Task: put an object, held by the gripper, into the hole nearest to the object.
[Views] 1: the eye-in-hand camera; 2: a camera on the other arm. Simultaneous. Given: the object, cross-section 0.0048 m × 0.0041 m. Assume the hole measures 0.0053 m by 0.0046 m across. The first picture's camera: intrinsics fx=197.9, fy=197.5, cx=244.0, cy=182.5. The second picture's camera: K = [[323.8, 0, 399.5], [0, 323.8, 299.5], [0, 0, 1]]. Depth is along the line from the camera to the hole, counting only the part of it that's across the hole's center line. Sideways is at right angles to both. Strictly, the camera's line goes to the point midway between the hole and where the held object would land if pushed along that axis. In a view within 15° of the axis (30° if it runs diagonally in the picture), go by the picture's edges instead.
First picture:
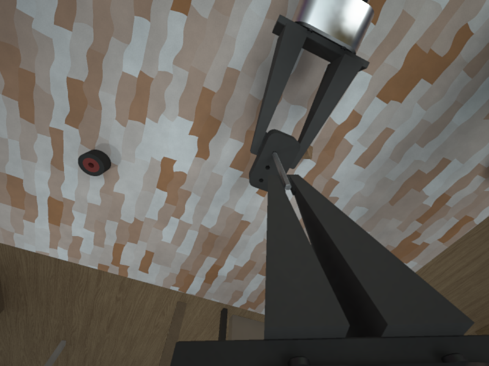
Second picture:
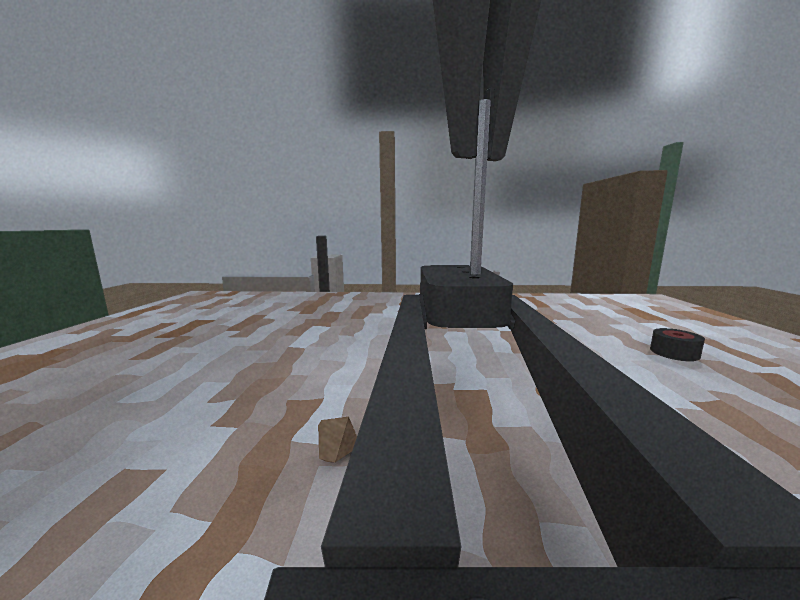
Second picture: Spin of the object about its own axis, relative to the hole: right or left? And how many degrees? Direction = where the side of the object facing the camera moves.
Can't tell exactly from this view: probably between 21° left and 19° right. I'd look again from closer, or from another side.
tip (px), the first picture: [274, 154]
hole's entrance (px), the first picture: [274, 153]
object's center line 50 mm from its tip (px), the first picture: [283, 176]
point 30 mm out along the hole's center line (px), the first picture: [279, 165]
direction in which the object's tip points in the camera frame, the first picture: [0.00, -0.47, 0.88]
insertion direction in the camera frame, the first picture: [0.00, -0.47, 0.88]
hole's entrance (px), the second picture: [474, 277]
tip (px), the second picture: [475, 274]
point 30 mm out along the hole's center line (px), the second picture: [478, 204]
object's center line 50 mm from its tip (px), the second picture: [481, 147]
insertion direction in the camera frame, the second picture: [0.00, 0.97, 0.23]
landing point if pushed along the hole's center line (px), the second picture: [474, 277]
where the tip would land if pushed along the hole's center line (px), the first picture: [274, 153]
